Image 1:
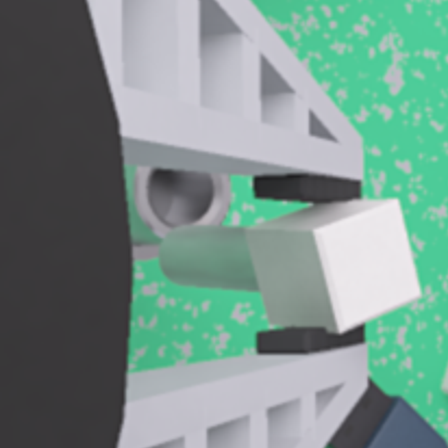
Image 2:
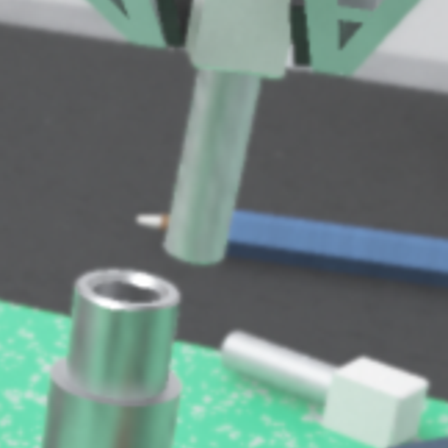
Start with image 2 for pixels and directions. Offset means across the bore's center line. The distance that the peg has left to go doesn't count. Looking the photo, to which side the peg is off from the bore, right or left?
Right

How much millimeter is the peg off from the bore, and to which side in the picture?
7.7 mm to the right

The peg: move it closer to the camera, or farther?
Farther

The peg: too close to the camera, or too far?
Too close

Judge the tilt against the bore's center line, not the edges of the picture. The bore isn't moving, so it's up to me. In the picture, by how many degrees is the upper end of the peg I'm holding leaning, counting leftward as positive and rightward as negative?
-2.7°
